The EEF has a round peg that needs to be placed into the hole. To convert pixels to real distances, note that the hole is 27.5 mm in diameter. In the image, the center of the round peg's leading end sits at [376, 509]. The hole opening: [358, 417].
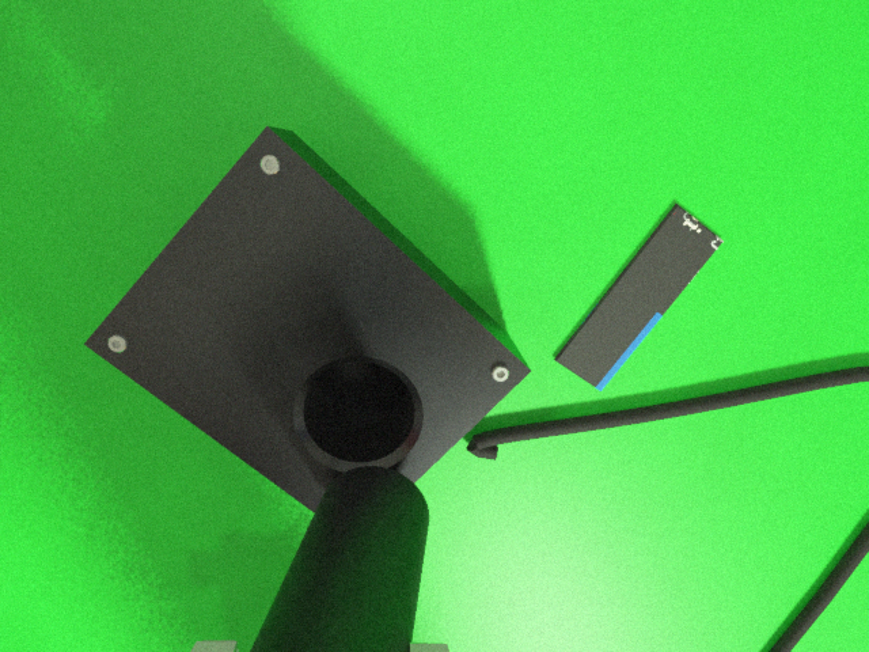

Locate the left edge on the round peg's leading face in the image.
[331, 502]
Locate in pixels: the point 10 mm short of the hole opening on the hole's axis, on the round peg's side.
[356, 436]
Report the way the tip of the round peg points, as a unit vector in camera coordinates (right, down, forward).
[0.08, -0.29, 0.95]
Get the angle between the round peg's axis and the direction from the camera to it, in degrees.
36
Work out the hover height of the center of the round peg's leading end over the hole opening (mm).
8.2
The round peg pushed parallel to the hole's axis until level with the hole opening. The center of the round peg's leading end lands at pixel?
[377, 490]
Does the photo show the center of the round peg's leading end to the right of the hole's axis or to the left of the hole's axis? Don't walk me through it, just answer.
right
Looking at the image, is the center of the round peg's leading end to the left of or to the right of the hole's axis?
right
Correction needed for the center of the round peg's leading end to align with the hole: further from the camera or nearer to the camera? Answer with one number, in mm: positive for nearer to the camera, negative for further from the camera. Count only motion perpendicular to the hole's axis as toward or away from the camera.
20.1
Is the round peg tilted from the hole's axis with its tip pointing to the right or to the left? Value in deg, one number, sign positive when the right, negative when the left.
8
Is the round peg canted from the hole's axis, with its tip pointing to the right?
yes
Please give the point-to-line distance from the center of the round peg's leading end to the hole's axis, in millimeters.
21.0
